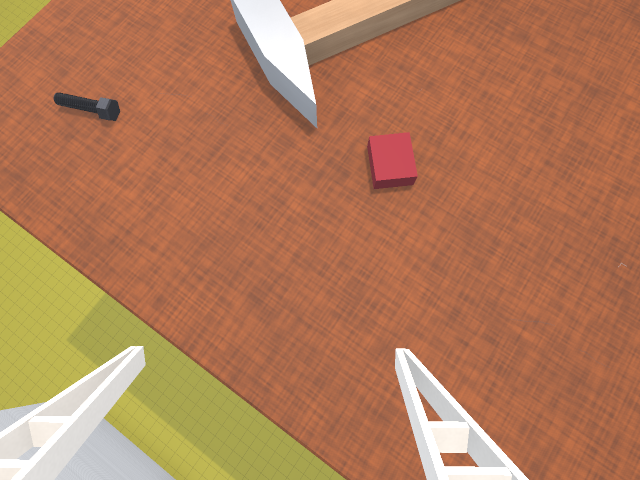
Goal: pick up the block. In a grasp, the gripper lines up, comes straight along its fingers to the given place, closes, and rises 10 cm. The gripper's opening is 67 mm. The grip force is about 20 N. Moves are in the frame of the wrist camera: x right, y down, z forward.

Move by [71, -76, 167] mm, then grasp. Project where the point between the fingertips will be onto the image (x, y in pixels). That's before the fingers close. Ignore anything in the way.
[403, 175]

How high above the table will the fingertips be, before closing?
20 mm

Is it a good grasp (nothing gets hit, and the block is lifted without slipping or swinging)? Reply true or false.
false

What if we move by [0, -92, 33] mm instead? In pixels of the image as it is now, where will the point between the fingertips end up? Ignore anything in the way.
[281, 65]

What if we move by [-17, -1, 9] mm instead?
[213, 342]
